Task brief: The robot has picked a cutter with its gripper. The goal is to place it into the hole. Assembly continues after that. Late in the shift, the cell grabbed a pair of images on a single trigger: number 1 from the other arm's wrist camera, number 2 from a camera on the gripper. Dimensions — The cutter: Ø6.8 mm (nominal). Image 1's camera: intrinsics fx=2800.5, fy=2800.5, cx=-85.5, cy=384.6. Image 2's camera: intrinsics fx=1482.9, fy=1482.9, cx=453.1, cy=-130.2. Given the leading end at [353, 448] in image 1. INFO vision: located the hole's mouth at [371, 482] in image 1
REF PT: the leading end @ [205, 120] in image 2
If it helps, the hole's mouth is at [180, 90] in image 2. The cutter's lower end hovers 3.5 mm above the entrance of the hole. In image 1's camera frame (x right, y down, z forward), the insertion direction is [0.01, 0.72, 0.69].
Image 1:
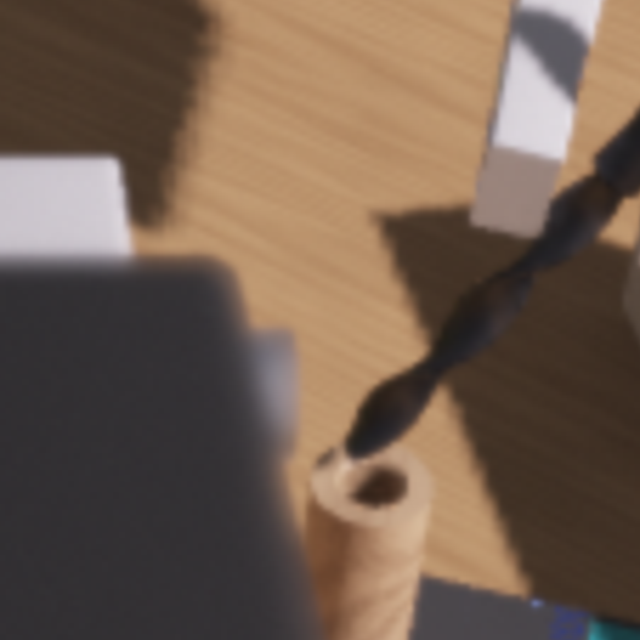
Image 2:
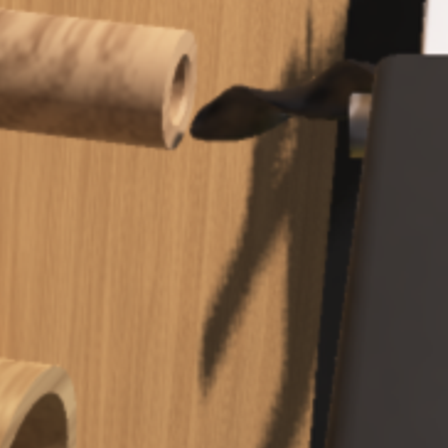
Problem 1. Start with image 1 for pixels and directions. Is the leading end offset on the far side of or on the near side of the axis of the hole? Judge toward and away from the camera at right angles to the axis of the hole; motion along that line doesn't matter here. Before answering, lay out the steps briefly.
Image 1: leading end at [353, 448], hole at [371, 482]
Image 2: leading end at [205, 120], hole at [180, 90]
Let g be the gap along the axis, d the offset away from image 1's camera, and s the offset to the right in image 1
s ≈ -2.8 mm
In image 1 it looks 3.8 mm out along the axis: 0.71 g + 0.71 d = 3.8
In image 2 it looks 3.5 mm out along the axis: 0.97 g - 0.19 d - 0.17 s = 3.5
Solving: g = 3.5 mm, d = 1.9 mm
Answer: far side

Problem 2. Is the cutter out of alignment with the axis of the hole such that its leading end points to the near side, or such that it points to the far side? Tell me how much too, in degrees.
15° to the near side

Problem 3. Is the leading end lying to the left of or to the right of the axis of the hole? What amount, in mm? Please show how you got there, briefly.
Leading end at [353, 448], hole at [371, 482]
Gap along the axis ≈ 3.5 mm
Pushed straight in, it lands at [350, 468]
Its miss has a component of 23.0 px left
Scale that way ≈ 8.28 px/mm
Offset = 23.0 / 8.28 = 2.8 mm
Answer: 2.8 mm left

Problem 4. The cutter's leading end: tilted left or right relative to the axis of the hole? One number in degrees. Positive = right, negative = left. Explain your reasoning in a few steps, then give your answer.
Leading end at [353, 448]
30 mm back along its center line: [516, 279]
If it were straight, that would be at [379, 262]
The difference has a component of 138.8 px right
At about 8.81 px/mm, that's 138.8 / 8.81 = 15.8 mm
Its tail end leans asin(15.8 / 30) = 32° that way, so its leading end points left
Answer: -32
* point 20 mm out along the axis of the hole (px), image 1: [389, 362]
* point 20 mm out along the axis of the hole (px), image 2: [338, 108]
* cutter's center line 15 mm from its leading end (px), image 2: [295, 100]
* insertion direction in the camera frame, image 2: [-0.99, -0.10, 0.09]
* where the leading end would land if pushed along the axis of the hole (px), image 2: [177, 116]

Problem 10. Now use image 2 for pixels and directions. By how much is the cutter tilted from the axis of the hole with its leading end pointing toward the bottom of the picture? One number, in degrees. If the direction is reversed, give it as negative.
14

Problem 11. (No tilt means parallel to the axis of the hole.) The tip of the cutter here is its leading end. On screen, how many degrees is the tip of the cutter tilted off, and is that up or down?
14°, down

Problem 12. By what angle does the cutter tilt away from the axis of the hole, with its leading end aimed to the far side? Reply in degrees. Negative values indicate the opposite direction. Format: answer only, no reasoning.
32

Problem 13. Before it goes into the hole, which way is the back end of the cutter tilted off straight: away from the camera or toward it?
The back end is tilted 32° toward the camera.
